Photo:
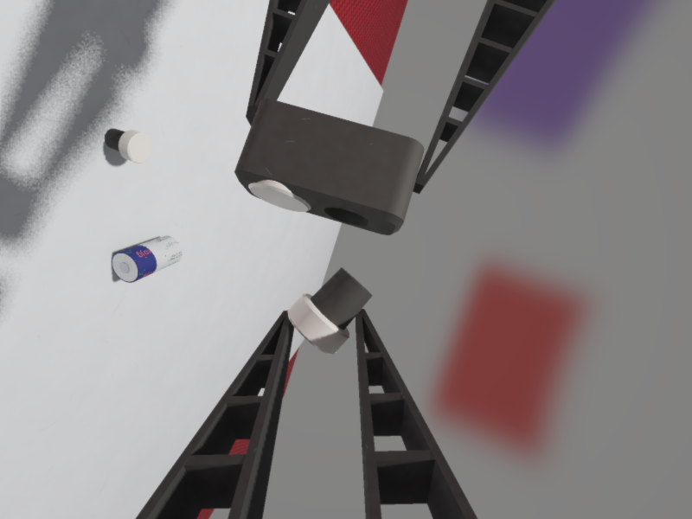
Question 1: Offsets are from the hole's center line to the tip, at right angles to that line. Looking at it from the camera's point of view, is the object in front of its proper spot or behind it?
behind
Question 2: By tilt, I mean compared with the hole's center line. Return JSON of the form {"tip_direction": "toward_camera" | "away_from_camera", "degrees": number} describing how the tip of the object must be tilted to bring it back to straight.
{"tip_direction": "away_from_camera", "degrees": 8.3}
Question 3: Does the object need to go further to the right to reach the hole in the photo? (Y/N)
N
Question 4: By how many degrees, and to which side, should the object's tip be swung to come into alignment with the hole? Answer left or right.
25.4 degrees, left
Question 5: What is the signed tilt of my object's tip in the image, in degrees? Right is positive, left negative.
25.4°
